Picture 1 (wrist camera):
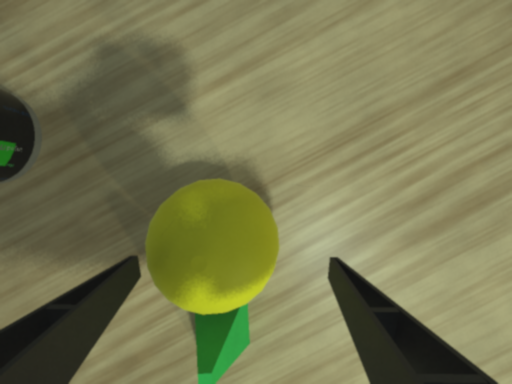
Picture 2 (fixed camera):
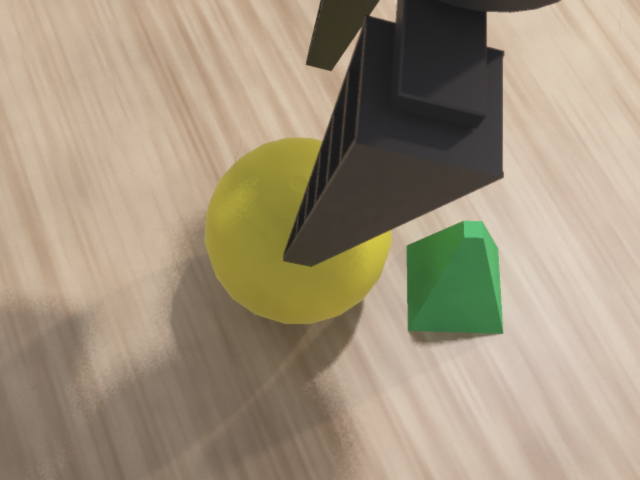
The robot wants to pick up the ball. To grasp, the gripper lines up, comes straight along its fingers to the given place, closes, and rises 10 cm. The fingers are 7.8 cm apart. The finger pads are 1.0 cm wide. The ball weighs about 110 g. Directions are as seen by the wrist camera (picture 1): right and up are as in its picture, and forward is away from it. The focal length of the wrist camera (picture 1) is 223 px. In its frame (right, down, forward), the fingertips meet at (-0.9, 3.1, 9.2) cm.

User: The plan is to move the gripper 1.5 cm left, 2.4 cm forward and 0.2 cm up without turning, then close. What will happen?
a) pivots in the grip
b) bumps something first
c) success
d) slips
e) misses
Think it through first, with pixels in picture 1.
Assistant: Open fingertips: (135, 246) and (284, 247)
Their height above the table: 4.2 cm
Way in: clear.
The fingers overlap it by 2.8 cm from their tips.
Width at the pads: 6.7 cm
Once gripped, the pads press on it about 10° from head-on.
Weight: about 110 g
Center of mass: (215, 242)
The pads can hold that.
Answer: c
